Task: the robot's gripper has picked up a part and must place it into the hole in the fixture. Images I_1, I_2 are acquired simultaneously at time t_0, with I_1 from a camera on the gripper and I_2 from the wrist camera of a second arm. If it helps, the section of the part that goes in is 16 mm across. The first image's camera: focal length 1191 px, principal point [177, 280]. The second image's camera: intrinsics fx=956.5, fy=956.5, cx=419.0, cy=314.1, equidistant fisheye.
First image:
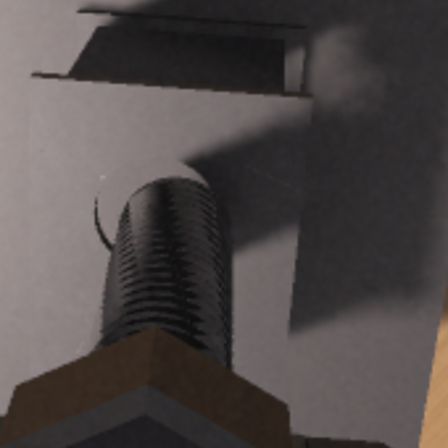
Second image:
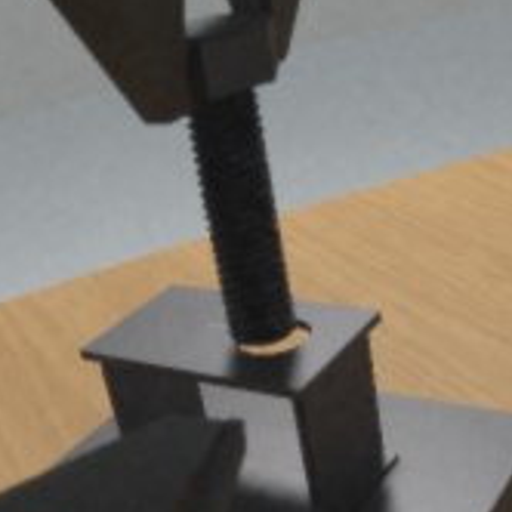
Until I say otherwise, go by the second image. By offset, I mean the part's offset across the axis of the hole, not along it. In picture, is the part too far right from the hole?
No
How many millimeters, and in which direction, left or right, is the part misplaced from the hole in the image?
2 mm, left
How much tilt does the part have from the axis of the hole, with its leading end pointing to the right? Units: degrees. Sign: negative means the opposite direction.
+1
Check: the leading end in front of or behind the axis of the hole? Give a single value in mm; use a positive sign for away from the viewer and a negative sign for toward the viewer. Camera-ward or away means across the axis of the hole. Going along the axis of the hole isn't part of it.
-2
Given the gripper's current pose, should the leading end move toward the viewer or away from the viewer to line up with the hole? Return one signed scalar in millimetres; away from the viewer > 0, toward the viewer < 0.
+2
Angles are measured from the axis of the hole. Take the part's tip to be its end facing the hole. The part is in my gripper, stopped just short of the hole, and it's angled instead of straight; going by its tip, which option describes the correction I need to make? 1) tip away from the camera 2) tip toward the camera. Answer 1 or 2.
2
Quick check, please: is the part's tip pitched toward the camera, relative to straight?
No
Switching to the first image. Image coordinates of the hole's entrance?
[156, 216]
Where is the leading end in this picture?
[175, 228]
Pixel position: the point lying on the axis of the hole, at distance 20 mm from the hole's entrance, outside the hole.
[141, 275]
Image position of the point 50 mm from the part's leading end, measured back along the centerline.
[153, 416]
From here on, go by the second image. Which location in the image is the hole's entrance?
[274, 335]
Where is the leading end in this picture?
[263, 331]
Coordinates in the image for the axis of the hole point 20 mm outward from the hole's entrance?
[260, 255]
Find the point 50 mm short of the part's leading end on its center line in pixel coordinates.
[224, 120]
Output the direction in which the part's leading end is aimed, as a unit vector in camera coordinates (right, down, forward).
[0.10, 0.88, 0.47]
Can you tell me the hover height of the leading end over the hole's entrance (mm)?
2 mm
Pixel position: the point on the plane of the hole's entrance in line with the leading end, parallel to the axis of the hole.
[265, 340]
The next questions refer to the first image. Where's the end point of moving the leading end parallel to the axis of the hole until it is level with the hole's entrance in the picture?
[177, 221]
